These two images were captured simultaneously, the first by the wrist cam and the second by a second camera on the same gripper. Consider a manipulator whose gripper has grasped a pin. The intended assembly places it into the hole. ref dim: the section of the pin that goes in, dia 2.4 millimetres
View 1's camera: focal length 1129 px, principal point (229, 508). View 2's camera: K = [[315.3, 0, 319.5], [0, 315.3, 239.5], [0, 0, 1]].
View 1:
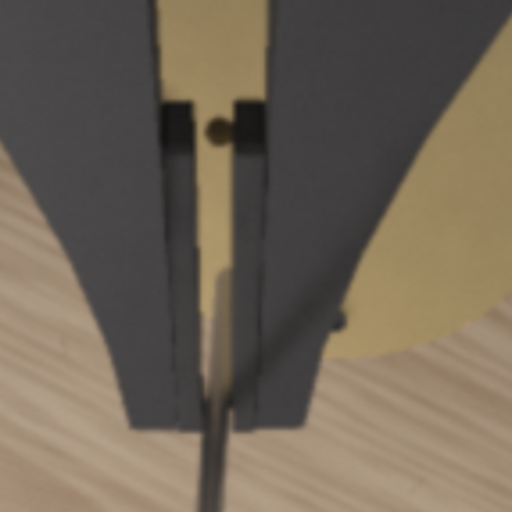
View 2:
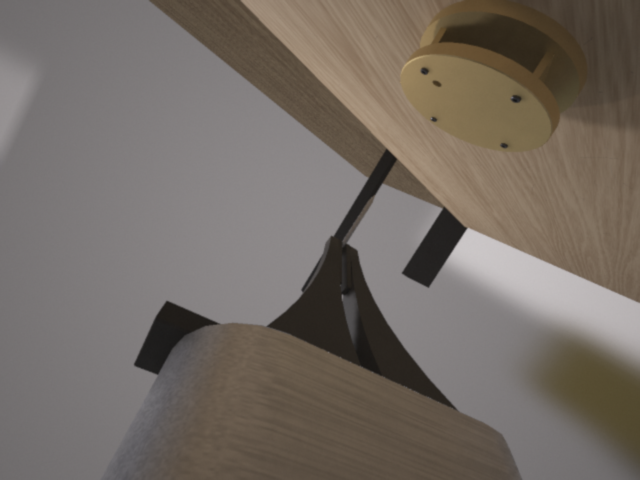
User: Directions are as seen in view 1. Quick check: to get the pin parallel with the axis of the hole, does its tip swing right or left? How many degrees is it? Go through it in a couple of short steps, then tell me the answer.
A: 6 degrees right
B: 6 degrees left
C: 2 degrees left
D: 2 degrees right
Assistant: Tip at (227, 267)
30 mm back along its center line: (217, 399)
If it were straight, that would be at (227, 402)
The difference has a component of 9.5 px left
At about 10.88 px/mm, that's 9.5 / 10.88 = 0.9 mm
Its back end leans asin(0.9 / 30) = 2° that way, so its tip points right
=> C
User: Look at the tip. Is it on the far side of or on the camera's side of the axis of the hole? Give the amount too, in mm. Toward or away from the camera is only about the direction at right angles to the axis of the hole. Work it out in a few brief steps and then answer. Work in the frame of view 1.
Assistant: View 1: tip at (227, 267), hole at (219, 132)
View 2: tip at (374, 195), hole at (437, 83)
Let g be the gap along the axis, d the offset away from view 1's camera, and s the offset to the right in view 1
s ≈ 1.1 mm
In view 1 it looks 14.5 mm out along the axis: 0.3 g + 0.95 d - 0.01 s = 14.5
In view 2 it looks 54.2 mm out along the axis: 0.9 g + 0.41 d + 0.13 s = 54.2
Solving: g = 62.0 mm, d = -4.3 mm
=> Camera's side, 4.3 mm
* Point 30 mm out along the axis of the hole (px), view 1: (218, 201)
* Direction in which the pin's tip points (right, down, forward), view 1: [0.03, -0.58, 0.81]
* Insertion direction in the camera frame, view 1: [0.00, -0.59, 0.81]
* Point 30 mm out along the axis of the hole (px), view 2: (403, 138)
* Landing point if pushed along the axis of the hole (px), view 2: (443, 82)
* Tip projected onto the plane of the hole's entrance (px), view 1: (227, 103)
